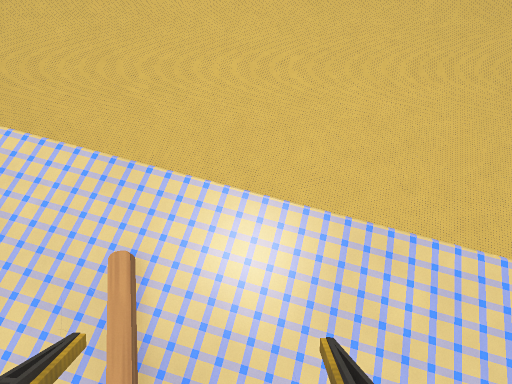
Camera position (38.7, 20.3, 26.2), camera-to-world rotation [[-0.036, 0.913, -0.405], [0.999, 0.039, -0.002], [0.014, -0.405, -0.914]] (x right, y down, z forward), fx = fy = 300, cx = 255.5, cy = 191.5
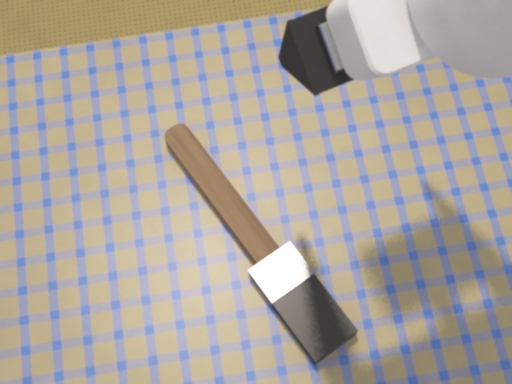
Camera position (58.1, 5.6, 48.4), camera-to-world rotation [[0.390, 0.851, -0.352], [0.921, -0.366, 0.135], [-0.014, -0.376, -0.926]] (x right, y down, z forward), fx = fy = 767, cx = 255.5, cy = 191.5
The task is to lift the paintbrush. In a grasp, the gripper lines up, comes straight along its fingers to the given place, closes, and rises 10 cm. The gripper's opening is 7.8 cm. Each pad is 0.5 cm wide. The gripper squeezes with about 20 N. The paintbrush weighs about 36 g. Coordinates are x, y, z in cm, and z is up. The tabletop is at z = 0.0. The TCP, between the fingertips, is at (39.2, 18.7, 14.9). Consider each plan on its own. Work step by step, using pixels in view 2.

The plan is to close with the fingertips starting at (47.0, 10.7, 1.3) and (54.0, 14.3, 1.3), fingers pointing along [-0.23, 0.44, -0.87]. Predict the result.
Open fingertips: (271, 295) and (371, 375)
Their height above the table: 1.3 cm
Way in: a finger hits the paintbrush at (268, 297).
Answer: A finger hits the paintbrush on the way in.

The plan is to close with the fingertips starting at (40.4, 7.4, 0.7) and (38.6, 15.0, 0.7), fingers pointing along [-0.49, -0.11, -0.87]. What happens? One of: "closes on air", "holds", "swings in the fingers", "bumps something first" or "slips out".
Open fingertips: (185, 225) and (280, 161)
Their height above the table: 0.7 cm
Way in: clear.
The fingers overlap it by 0.7 cm from their tips.
Width at the pads: 1.8 cm
Once gripped, the pads press on it about 5° from head-on.
Weight: about 36 g
Center of mass: (261, 248)
The pads can hold that.
Answer: holds

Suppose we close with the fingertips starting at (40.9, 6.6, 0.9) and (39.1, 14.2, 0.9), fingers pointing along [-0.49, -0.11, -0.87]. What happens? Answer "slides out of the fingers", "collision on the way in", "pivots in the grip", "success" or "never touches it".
Open fingertips: (176, 236) and (272, 171)
Their height above the table: 0.9 cm
Way in: clear.
The fingers overlap it by 0.5 cm from their tips.
Width at the pads: 1.7 cm
Once gripped, the pads press on it head-on.
Weight: about 36 g
Center of mass: (261, 248)
The pads can hold that.
Answer: success

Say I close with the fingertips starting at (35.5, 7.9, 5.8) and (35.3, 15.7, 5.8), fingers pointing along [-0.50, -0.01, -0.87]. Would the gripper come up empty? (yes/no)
Open fingertips: (157, 126) and (271, 81)
Their height above the table: 5.8 cm
Way in: clear.
Between the pads: nothing. They close 9.0 cm to the side of it.
Answer: yes
